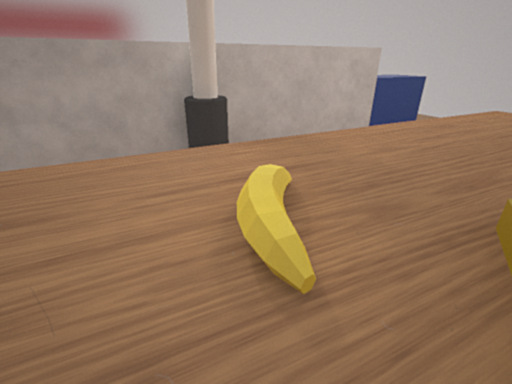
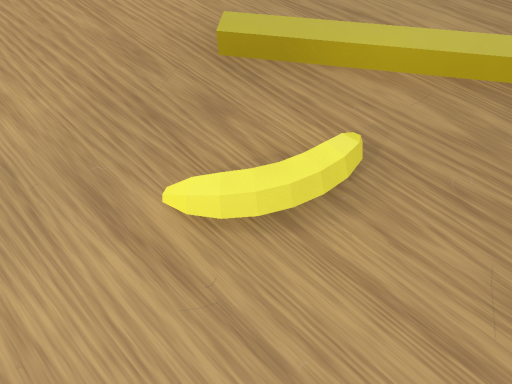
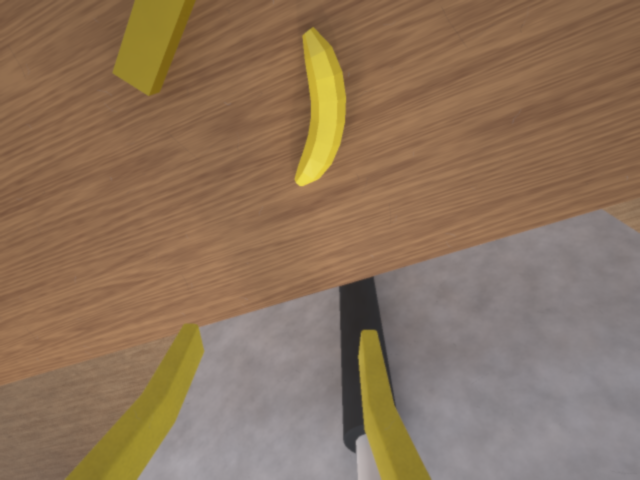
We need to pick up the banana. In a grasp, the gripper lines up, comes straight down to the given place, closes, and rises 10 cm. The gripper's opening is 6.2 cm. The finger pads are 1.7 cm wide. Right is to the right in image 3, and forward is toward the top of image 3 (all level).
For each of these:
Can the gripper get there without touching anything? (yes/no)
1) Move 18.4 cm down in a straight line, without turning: yes
